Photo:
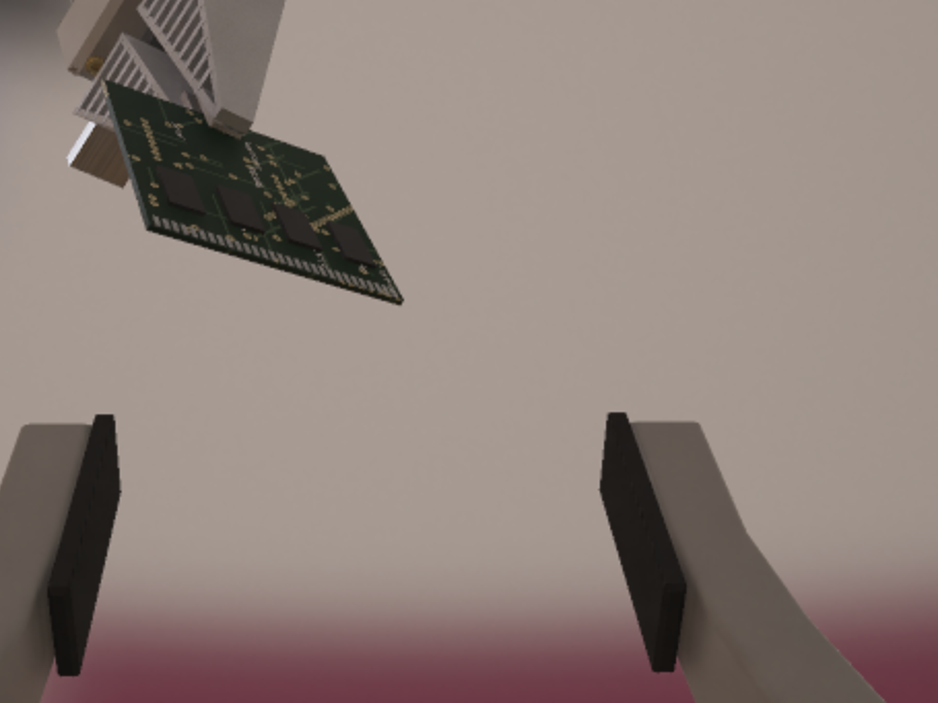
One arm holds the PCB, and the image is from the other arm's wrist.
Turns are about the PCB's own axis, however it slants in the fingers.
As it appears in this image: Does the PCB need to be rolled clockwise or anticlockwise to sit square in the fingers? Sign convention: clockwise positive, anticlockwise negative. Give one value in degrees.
+6
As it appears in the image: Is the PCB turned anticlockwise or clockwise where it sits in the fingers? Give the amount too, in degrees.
anticlockwise, 6°
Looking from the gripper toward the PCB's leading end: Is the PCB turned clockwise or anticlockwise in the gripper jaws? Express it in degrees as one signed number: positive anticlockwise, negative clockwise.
-6
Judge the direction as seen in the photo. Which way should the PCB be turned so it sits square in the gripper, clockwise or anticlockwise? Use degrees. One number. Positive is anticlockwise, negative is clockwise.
-6
